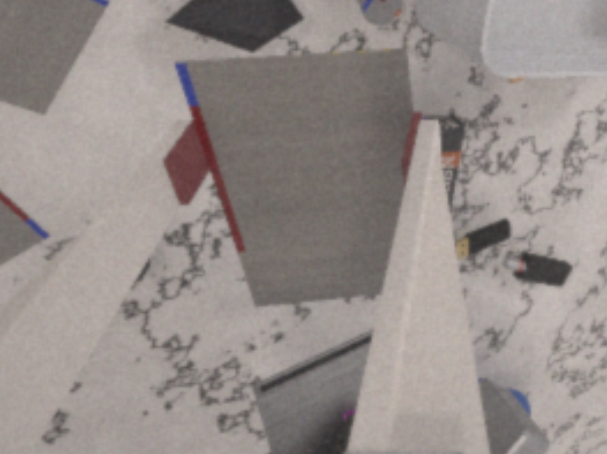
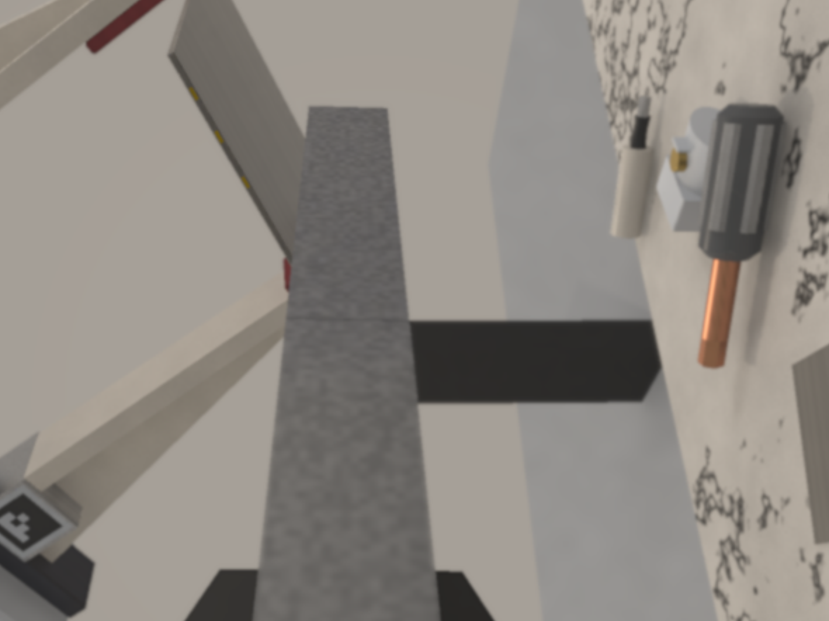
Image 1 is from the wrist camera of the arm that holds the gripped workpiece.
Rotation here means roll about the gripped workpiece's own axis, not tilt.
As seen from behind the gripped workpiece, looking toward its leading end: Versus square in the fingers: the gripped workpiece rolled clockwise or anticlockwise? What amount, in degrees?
anticlockwise, 8°
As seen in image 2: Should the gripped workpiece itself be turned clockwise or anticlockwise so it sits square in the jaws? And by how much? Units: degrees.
anticlockwise, 8°
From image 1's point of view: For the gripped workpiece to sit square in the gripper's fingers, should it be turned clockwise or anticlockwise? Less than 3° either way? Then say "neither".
clockwise
